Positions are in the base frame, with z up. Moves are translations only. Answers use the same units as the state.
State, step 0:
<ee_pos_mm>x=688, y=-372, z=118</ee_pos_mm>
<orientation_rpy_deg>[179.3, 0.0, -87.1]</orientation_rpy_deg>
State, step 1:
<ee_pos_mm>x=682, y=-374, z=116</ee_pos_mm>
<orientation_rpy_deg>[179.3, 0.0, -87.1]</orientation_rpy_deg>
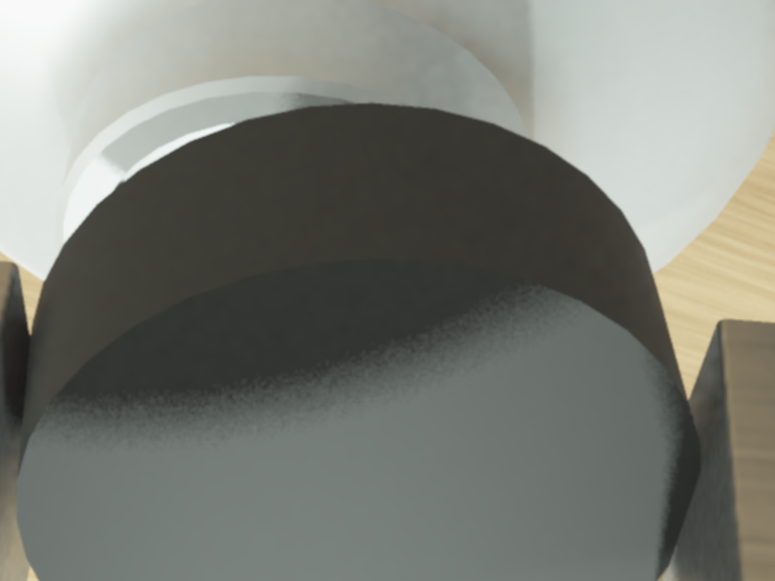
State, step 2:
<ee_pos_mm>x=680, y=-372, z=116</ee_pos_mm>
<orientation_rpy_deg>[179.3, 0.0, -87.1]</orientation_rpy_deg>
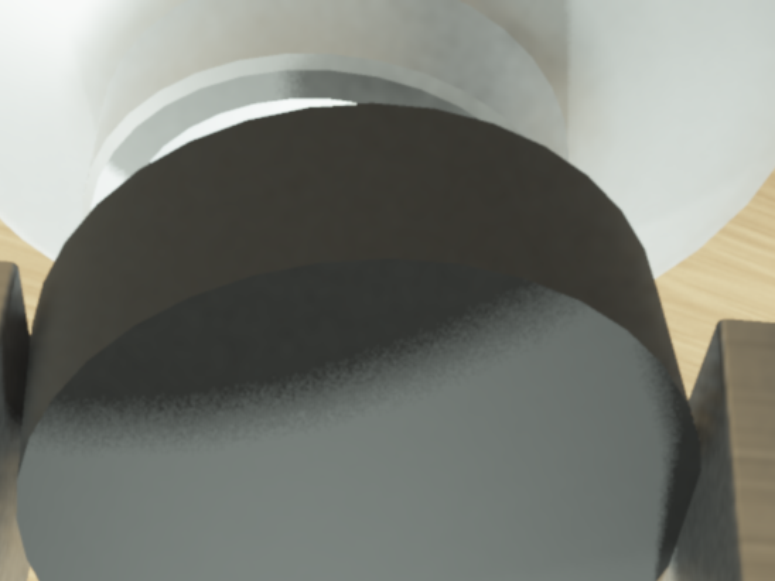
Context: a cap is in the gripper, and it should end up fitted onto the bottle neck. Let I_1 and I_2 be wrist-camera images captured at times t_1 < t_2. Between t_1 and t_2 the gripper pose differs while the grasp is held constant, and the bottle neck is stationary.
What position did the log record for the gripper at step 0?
x=688, y=-372, z=118
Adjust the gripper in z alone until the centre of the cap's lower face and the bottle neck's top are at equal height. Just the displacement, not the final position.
x=0, y=0, z=-16
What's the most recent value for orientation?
[179.3, 0.0, -87.1]
